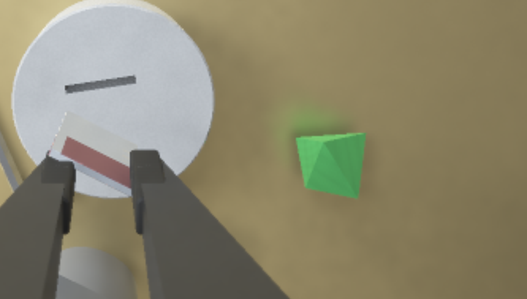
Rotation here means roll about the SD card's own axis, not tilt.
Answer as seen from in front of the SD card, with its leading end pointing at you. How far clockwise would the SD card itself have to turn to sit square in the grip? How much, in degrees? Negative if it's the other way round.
27
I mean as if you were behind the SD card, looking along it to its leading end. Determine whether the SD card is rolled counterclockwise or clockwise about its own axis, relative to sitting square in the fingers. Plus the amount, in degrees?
27° clockwise
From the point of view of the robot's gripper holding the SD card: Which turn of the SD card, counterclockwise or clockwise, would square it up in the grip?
Counterclockwise
